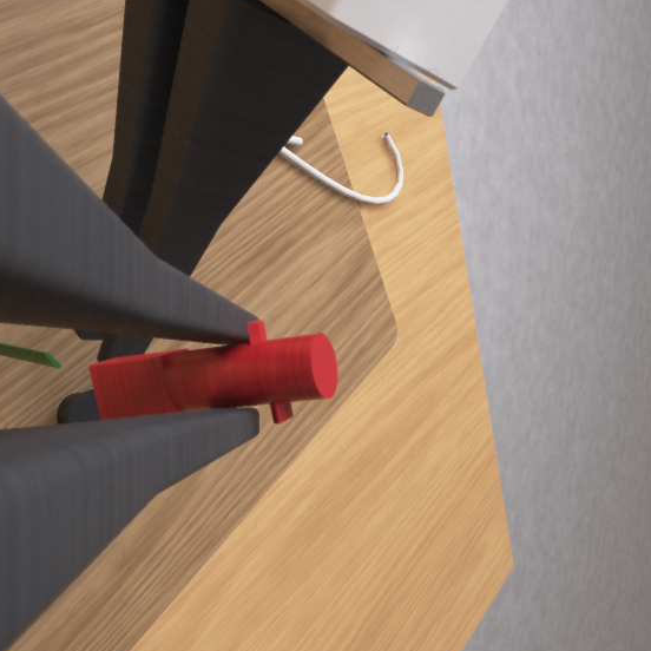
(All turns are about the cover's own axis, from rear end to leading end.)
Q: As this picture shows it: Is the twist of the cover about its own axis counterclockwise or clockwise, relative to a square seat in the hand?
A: Counterclockwise

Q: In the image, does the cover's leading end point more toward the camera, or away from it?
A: Away

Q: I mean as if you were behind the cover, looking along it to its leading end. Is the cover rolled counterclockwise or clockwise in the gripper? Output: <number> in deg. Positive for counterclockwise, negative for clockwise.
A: +12.0
